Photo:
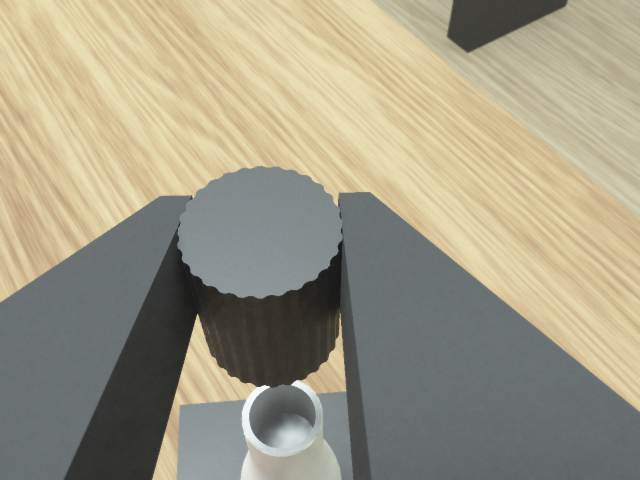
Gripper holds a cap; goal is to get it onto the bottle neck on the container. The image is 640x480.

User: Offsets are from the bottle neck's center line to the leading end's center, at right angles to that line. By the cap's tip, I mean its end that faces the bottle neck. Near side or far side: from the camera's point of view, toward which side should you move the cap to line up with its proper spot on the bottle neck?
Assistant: Near side
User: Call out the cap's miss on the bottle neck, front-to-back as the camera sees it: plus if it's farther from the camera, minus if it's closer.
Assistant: +2.0 mm
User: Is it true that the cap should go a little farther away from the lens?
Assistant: No
